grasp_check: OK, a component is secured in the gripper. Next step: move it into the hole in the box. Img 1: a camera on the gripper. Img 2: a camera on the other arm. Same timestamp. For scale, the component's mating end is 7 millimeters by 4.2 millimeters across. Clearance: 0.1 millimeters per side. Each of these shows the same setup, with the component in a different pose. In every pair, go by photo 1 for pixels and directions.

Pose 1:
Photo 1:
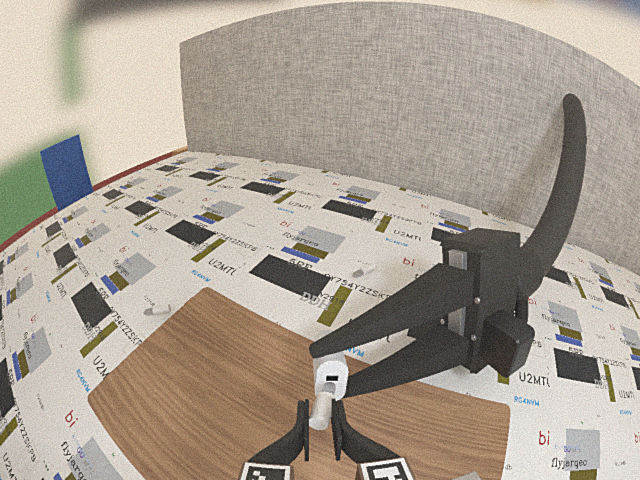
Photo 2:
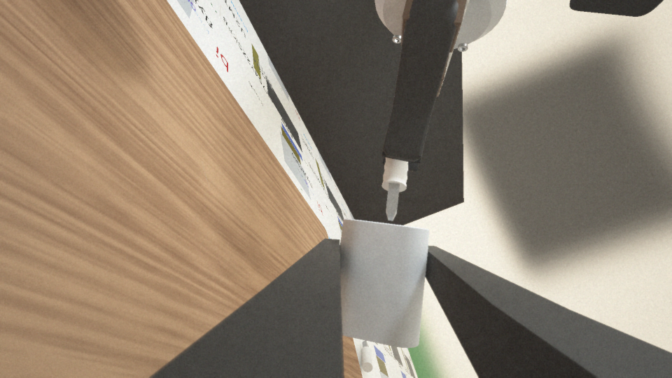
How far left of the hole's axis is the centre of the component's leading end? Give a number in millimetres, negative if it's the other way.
1
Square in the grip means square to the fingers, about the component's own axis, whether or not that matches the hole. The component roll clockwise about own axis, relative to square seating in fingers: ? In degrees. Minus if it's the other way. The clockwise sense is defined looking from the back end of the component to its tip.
0
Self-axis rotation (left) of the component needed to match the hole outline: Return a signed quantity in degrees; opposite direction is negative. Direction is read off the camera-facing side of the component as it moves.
-3
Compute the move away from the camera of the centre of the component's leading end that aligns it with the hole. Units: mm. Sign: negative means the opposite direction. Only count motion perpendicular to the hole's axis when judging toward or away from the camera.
-2
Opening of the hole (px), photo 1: (332, 378)
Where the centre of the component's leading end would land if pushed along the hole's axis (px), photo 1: (330, 381)

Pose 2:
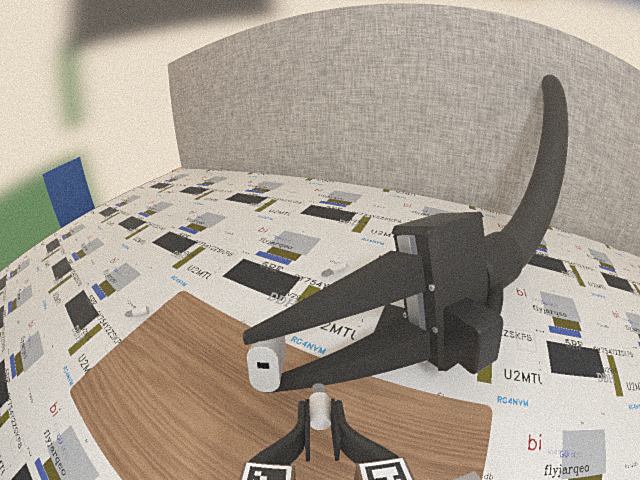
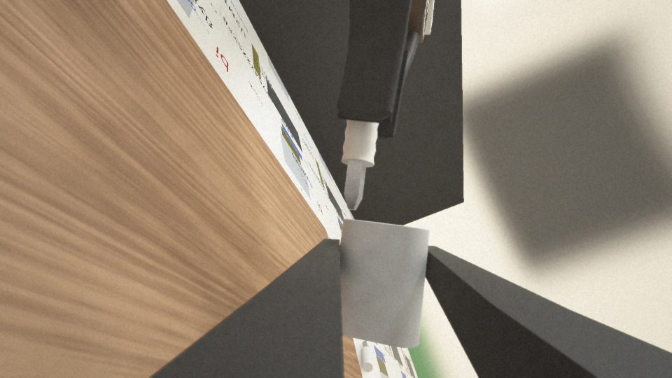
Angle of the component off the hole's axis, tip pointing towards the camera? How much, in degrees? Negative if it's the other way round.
0
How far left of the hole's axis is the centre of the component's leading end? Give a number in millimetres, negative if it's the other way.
-33
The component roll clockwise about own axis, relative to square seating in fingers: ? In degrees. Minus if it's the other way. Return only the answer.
1
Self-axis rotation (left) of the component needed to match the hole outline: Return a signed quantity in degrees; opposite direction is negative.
1
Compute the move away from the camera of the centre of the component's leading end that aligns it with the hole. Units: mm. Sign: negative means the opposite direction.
-7
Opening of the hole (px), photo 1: (263, 365)
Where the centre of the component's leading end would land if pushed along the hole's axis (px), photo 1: (318, 382)

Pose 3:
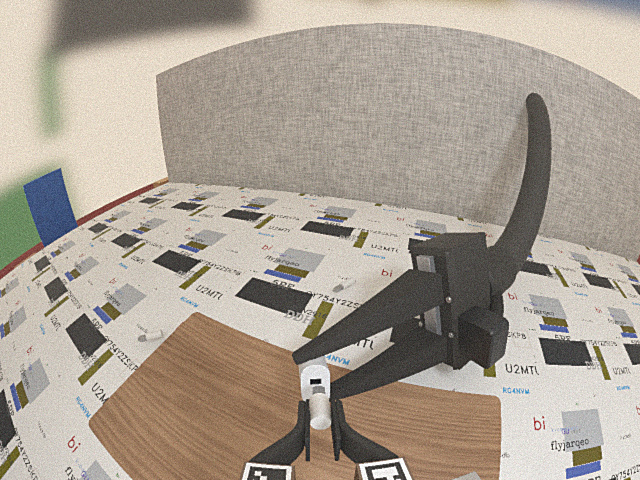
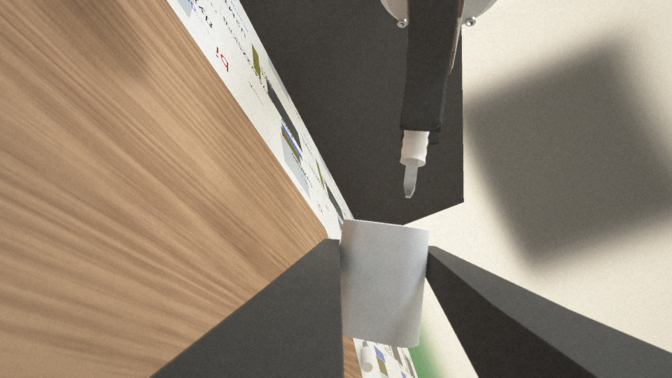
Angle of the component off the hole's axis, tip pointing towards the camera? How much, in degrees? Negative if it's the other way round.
-2
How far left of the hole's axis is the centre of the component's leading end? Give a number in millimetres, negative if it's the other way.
-1
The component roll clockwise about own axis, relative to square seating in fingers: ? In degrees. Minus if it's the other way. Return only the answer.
0
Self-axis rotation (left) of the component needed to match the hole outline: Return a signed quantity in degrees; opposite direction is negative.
1
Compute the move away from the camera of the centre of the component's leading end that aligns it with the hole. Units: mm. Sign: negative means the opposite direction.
3
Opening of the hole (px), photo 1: (315, 381)
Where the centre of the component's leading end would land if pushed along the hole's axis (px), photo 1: (316, 377)
